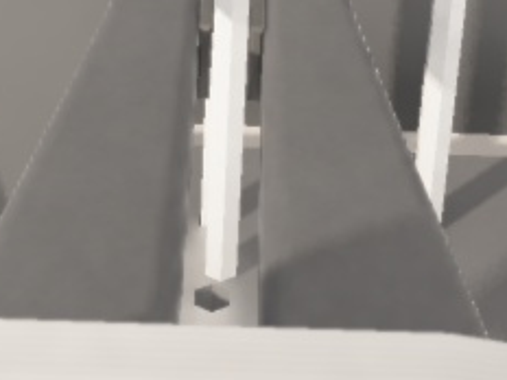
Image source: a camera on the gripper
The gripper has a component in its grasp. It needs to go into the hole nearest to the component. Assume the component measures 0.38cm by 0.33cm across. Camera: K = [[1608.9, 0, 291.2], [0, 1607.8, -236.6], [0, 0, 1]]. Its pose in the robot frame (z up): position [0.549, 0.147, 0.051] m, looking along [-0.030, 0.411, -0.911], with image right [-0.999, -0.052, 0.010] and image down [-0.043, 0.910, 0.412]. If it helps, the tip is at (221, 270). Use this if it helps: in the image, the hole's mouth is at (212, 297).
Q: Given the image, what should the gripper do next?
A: Move the component 1 mm left and 4 mm toward the camera. Then push it straight in.
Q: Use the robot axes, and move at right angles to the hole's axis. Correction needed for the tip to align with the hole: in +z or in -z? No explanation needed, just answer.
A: +z
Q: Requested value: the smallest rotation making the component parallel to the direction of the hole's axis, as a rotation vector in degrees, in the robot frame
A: [0, 0, 0]
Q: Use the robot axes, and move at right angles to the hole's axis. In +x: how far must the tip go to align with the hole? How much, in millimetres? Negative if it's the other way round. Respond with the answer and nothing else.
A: 1
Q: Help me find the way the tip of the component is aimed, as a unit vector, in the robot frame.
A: [0.00, 1.00, 0.00]
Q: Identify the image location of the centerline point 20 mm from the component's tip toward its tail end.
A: (227, 121)
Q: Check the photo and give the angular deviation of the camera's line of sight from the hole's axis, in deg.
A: 47
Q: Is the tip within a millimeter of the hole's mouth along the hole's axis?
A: yes
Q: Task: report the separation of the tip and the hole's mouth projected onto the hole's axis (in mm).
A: 0
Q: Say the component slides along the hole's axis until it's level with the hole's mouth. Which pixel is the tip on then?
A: (221, 271)
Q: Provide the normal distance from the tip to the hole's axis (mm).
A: 4
